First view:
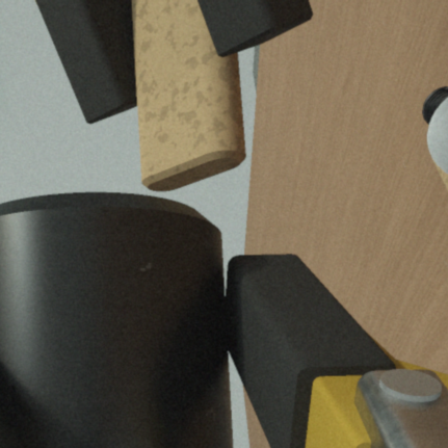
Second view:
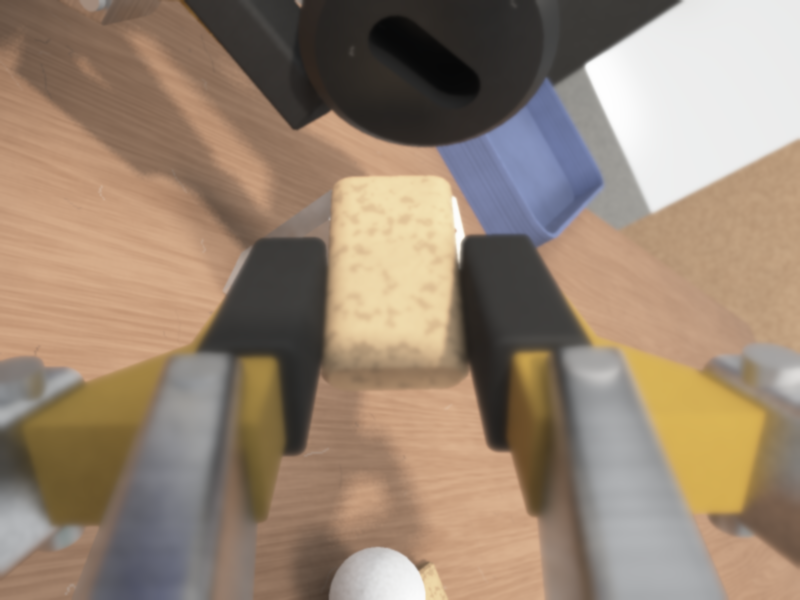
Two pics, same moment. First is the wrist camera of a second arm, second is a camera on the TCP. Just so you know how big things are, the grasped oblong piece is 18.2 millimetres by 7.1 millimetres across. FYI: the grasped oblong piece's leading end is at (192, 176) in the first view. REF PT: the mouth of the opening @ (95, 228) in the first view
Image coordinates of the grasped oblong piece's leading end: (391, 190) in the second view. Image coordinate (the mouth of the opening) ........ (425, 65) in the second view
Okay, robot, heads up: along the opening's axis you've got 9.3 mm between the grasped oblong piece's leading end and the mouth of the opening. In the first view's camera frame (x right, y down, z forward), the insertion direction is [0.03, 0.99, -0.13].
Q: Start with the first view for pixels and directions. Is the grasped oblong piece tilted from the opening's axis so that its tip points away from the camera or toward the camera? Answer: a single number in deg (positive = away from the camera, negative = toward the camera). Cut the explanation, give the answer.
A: -1

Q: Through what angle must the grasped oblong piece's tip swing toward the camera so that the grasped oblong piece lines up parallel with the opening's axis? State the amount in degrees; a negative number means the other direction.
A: -1

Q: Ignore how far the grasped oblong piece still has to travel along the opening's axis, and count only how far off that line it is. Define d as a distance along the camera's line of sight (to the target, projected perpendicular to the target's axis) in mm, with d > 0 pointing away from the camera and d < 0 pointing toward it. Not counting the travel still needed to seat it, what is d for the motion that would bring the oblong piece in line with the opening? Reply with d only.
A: -8

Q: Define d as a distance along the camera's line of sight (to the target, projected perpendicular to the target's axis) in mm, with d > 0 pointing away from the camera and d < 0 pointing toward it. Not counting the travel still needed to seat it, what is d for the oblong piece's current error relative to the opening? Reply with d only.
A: 8

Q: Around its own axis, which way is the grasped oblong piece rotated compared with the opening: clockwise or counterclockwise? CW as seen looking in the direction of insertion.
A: counterclockwise

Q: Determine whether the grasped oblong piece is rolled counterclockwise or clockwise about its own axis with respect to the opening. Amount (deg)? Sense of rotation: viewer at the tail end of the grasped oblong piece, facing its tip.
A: counterclockwise, 41°
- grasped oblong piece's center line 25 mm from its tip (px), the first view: (181, 22)
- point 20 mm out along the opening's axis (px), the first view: (91, 91)
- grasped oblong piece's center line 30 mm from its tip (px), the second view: (395, 356)
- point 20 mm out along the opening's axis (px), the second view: (429, 158)
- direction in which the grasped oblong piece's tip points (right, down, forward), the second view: [-0.02, -0.80, 0.60]
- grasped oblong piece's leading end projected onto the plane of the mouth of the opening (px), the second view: (392, 149)
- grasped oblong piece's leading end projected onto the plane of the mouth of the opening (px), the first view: (195, 236)
